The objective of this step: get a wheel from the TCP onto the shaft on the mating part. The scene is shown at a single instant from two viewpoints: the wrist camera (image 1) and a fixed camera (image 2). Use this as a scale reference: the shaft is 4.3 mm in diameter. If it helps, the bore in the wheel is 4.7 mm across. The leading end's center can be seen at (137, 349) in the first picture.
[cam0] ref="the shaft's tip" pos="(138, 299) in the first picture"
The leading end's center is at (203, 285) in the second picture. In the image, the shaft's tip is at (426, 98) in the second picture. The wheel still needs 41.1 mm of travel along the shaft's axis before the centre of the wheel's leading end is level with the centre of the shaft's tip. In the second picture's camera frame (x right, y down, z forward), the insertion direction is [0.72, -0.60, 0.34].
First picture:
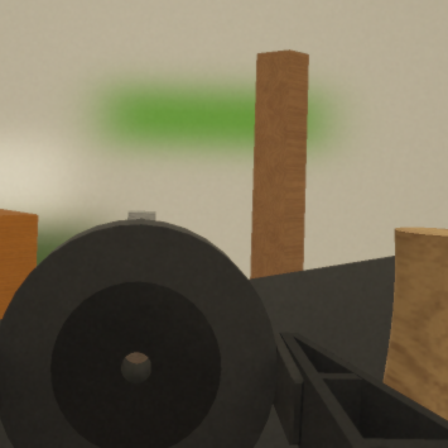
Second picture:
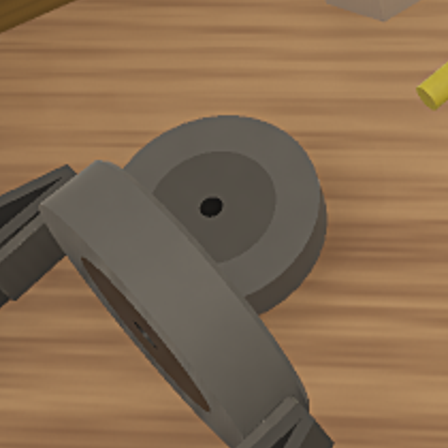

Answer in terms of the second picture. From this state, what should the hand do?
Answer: It's lined up and straight, so push it straight on.
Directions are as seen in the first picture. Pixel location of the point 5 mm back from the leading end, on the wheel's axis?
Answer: (136, 358)
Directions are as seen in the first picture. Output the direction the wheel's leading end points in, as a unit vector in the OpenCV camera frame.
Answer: [-0.05, 0.04, 1.00]
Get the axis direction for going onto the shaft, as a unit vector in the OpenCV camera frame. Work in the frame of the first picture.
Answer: [-0.05, 0.04, 1.00]
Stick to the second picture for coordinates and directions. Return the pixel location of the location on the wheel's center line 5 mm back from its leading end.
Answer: (174, 310)
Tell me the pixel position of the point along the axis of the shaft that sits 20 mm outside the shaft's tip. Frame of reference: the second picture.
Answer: (321, 186)
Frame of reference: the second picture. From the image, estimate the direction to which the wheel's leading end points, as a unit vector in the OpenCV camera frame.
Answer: [0.72, -0.60, 0.34]
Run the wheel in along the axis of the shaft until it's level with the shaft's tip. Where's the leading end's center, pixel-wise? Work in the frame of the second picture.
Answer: (426, 98)
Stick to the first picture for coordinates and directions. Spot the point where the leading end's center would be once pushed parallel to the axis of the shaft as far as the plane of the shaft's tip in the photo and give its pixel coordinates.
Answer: (138, 298)
